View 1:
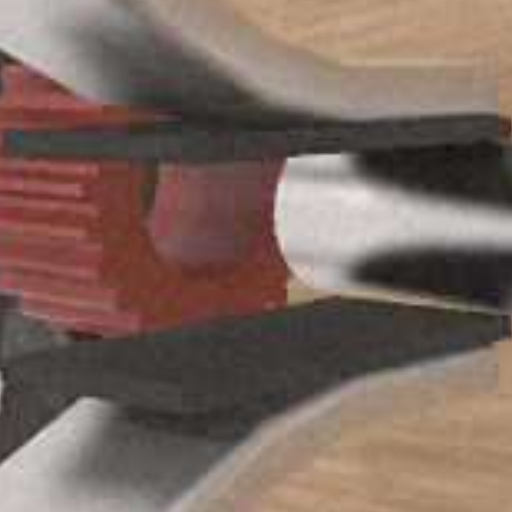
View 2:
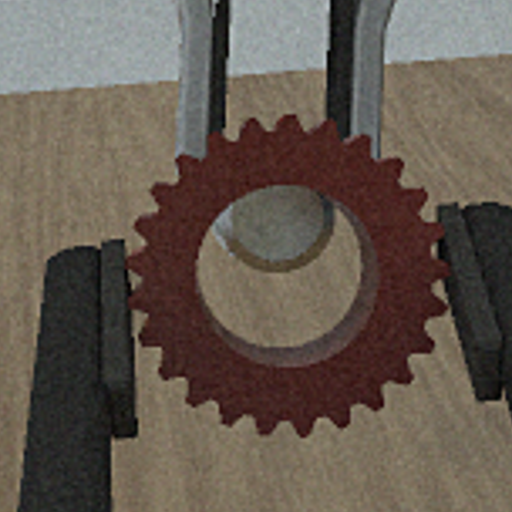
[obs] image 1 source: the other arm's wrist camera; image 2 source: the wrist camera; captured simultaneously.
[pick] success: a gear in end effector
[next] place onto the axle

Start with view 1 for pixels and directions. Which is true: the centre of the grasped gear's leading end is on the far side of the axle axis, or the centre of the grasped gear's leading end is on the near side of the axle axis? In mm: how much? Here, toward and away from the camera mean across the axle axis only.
4.6 mm to the far side
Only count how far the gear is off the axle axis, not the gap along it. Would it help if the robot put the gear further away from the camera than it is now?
No
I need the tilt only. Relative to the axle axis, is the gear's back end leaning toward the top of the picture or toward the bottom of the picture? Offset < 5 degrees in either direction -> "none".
none
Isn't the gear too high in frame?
Yes
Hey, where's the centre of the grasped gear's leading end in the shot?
(213, 185)
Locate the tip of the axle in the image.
(320, 206)
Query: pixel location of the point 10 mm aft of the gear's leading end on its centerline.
(138, 179)
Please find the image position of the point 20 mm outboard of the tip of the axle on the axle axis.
(153, 191)
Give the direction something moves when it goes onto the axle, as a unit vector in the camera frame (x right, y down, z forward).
[0.73, -0.01, -0.69]
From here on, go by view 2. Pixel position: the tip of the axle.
(277, 214)
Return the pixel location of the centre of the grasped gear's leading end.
(279, 265)
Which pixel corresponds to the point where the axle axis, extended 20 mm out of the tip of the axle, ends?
(286, 219)
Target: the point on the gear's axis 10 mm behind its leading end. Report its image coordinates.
(283, 271)
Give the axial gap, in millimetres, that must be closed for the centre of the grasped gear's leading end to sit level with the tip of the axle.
17.5 mm
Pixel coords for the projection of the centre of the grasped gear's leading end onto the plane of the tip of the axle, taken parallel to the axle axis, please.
(272, 256)
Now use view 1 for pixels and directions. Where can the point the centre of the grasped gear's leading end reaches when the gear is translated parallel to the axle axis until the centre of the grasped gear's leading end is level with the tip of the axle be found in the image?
(361, 197)
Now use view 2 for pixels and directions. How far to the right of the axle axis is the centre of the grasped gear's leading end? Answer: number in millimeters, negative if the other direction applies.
-0.6
